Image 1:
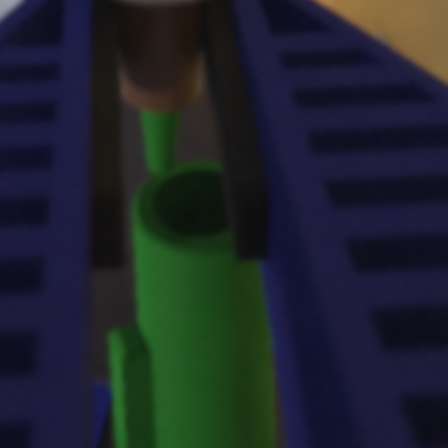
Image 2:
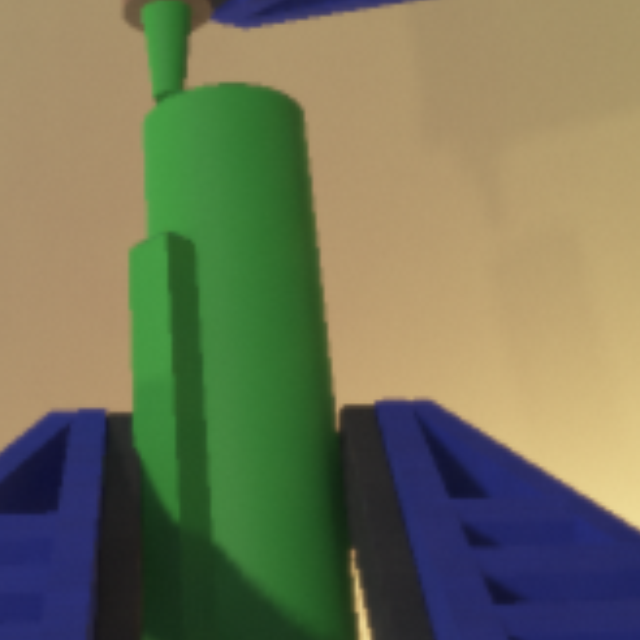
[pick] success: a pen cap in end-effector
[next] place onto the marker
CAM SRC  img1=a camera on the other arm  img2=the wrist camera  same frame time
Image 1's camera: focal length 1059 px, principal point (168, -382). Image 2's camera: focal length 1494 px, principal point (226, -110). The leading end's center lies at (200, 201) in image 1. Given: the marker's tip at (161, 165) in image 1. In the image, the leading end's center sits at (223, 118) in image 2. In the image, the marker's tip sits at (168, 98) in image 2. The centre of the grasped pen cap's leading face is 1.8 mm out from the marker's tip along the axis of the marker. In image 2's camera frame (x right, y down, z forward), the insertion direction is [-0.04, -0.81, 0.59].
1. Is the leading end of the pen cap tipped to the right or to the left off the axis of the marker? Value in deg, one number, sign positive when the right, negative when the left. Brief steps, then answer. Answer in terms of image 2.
Leading end at (223, 118)
30 mm back along its center line: (259, 612)
If it were straight, that would be at (244, 610)
The difference has a component of 15.6 px to the right
At about 18.1 px/mm, that's 15.6 / 18.1 = 0.9 mm
Its tail end leans asin(0.9 / 30) = 2° that way, so its leading end points to the left
Final answer: -2
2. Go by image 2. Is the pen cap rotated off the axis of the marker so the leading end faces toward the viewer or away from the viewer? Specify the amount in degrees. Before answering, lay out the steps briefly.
Leading end at (223, 118)
30 mm back along its center line: (259, 612)
If it were straight, that would be at (244, 610)
The difference has a component of 2.5 px away from the viewer
At about 3.66 px/mm, that's 2.5 / 3.66 = 0.7 mm
Its tail end leans asin(0.7 / 30) = 1° that way, so its leading end points toward the viewer
Final answer: toward, 1°
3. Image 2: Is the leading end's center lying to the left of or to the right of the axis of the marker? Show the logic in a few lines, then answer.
Leading end at (223, 118), marker at (168, 98)
Gap along the axis ≈ 1.8 mm
Pushed straight on, it lands at (222, 94)
Its miss has a component of 53.6 px to the right
Scale that way ≈ 14.79 px/mm
Offset = 53.6 / 14.79 = 3.6 mm
Final answer: right
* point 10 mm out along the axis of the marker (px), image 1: (162, 276)
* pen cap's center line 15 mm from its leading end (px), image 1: (207, 367)
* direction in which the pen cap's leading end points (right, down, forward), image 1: [-0.04, -0.99, -0.15]
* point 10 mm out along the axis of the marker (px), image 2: (171, 238)
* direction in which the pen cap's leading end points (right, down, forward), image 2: [-0.07, -0.82, 0.57]
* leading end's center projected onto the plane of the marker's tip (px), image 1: (200, 180)
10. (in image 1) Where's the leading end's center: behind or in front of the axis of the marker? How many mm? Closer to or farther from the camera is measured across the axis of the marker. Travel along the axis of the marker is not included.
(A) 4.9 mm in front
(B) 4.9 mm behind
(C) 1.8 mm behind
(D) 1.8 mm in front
D
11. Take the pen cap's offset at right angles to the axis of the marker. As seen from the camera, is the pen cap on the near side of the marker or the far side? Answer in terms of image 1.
near
